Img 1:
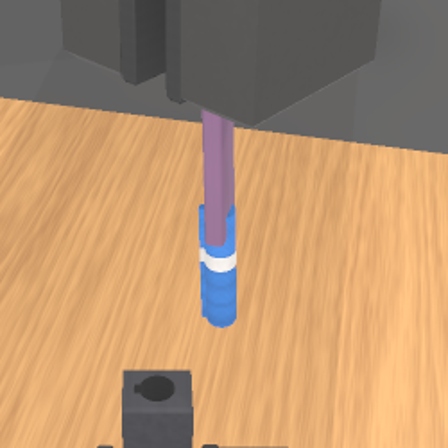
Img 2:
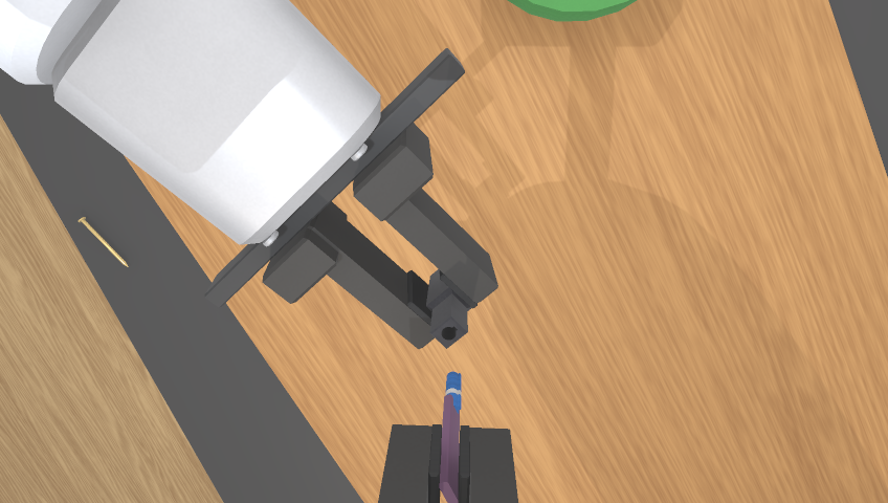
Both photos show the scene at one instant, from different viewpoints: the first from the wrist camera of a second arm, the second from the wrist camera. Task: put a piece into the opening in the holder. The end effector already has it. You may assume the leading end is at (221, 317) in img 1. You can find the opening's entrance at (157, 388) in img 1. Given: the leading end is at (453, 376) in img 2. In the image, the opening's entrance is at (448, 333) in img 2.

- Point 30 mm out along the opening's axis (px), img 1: (154, 162)
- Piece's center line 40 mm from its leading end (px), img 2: (449, 474)
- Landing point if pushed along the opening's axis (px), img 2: (453, 373)
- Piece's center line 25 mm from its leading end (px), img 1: (218, 146)

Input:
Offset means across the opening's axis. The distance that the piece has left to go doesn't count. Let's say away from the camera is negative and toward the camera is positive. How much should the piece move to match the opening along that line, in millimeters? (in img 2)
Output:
+13.2 mm

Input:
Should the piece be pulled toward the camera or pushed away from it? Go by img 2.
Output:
pulled
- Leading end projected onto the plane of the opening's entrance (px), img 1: (221, 327)
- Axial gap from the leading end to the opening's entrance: 1.5 mm

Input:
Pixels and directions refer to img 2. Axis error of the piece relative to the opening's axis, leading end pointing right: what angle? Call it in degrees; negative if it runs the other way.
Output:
0

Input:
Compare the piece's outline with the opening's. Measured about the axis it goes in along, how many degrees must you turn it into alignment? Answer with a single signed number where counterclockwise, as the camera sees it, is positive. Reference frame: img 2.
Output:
+18 degrees
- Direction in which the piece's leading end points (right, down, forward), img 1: [0.05, 0.85, 0.53]
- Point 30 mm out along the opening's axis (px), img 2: (445, 400)
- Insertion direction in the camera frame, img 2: [0.03, -0.38, 0.92]

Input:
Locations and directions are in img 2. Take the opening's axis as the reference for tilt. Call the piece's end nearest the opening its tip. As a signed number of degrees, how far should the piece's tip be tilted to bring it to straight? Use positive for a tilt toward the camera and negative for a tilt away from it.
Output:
+4°

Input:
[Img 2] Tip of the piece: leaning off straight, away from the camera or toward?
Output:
Away

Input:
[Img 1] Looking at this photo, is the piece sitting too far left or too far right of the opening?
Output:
It's sitting too far right.

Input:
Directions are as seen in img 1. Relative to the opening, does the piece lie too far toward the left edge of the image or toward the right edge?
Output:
It lies too far toward the right edge.
